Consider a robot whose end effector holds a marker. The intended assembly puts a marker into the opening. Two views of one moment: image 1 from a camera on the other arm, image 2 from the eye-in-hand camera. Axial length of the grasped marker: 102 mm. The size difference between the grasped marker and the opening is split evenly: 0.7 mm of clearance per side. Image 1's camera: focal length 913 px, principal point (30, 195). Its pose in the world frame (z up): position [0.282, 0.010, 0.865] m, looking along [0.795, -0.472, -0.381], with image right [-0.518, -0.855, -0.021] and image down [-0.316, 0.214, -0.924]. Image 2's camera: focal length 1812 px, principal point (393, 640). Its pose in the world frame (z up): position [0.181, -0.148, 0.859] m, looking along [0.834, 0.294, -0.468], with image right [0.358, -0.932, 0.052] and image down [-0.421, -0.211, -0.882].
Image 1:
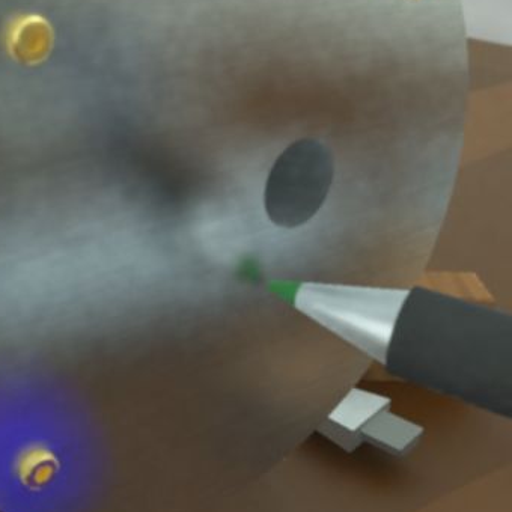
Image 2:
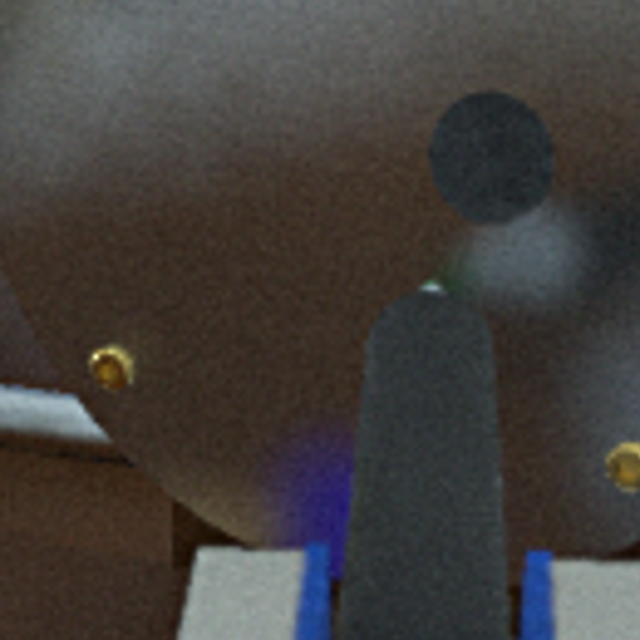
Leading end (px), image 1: (269, 284)
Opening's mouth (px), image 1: (299, 183)
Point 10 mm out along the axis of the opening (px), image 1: (353, 205)
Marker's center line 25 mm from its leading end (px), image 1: (440, 342)
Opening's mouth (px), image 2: (491, 159)
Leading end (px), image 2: (431, 287)
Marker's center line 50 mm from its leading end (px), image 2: (427, 472)
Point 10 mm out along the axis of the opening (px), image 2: (461, 178)
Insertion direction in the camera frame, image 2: [0.36, -0.42, 0.83]
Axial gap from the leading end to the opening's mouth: 1.0 mm
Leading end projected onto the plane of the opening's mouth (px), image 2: (434, 285)
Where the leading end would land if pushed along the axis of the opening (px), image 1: (264, 282)
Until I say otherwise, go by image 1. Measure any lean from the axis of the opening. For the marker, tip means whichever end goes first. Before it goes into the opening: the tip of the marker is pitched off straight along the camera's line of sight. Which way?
Toward the lens
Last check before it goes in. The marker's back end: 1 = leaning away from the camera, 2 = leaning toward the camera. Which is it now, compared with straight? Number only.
1
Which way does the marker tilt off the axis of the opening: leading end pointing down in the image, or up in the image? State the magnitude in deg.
Down, 8°
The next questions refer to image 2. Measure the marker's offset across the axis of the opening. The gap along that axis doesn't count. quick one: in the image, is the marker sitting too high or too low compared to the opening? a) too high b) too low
b
